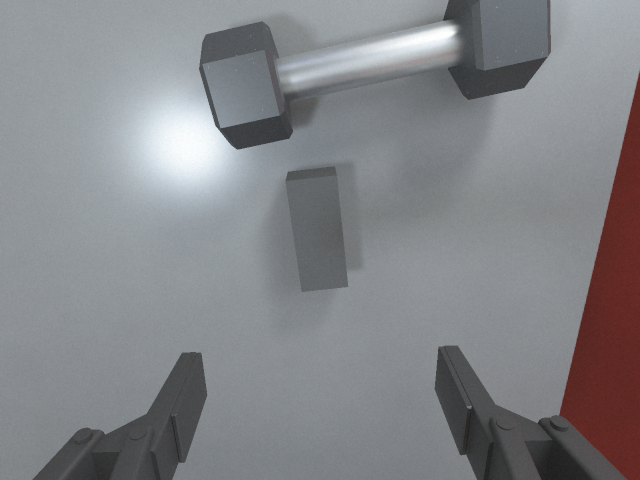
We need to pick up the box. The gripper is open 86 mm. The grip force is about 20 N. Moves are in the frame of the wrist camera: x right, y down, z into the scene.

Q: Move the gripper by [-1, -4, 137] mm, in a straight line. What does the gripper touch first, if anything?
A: Nothing

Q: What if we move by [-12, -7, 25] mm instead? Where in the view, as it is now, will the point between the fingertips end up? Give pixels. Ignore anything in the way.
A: [293, 336]

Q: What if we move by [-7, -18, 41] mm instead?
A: [306, 304]
